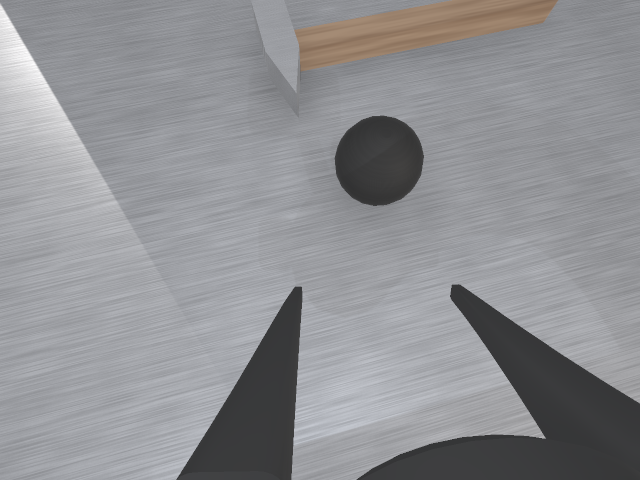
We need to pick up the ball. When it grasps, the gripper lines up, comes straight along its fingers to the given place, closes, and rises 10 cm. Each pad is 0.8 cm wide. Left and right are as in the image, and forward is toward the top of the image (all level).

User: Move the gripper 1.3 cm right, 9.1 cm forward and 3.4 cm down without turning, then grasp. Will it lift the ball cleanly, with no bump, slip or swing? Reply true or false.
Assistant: true
